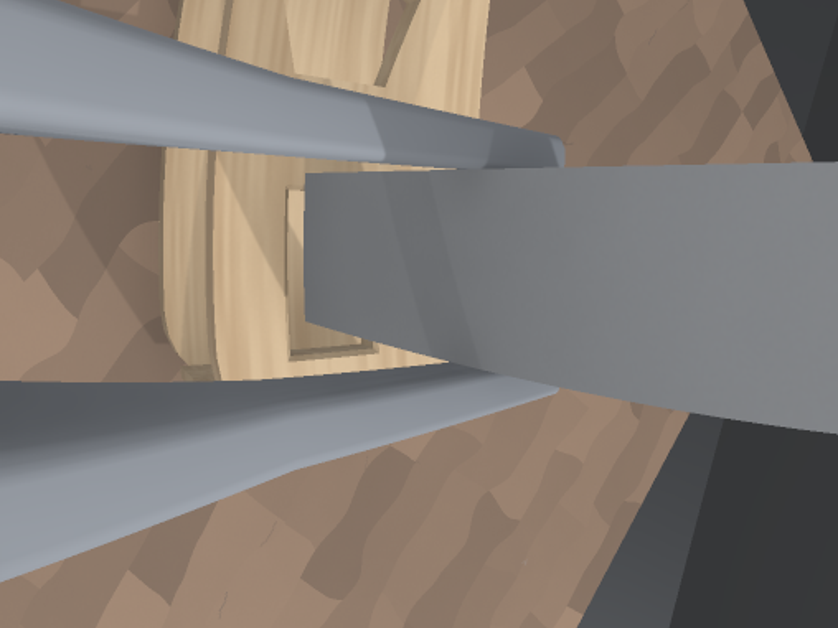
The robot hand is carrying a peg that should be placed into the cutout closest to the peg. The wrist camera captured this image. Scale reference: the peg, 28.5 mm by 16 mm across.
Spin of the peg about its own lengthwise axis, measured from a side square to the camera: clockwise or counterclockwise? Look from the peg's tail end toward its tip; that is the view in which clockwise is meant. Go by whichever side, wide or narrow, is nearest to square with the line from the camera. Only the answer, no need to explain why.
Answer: Counterclockwise
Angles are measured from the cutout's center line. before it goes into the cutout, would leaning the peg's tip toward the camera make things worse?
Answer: yes
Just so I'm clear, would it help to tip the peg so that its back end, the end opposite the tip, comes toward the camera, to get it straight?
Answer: Yes
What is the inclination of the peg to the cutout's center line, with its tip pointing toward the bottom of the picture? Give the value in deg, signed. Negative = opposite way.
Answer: 1.8
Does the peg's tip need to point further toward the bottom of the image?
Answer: No
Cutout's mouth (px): [332, 273]
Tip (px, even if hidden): [334, 247]
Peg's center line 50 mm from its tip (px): [488, 265]
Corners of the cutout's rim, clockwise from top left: [290, 190], [374, 194], [375, 349], [291, 356]
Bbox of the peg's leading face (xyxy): [307, 179, 362, 314]
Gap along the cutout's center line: 1.0 mm
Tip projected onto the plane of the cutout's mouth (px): [332, 246]
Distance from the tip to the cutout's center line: 5.4 mm
